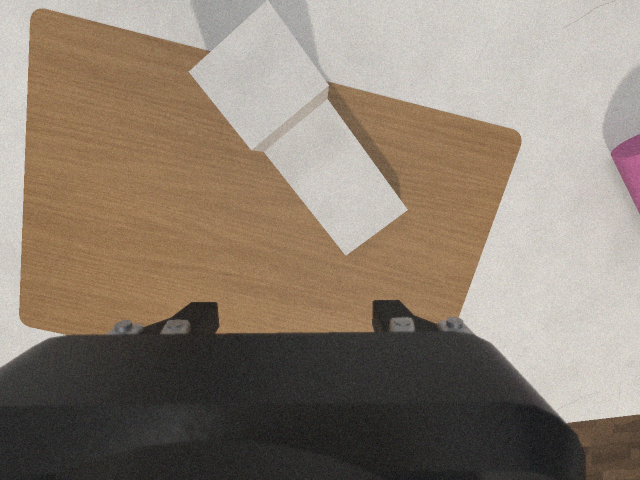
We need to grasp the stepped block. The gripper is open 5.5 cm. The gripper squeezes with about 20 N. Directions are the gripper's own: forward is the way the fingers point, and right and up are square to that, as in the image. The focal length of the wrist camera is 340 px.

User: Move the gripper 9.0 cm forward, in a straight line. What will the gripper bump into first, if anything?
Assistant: Nothing

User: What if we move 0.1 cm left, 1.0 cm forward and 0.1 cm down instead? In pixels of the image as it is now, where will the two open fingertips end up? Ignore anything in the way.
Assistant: (223, 304) and (365, 303)

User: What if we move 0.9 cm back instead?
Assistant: (210, 326) and (376, 325)
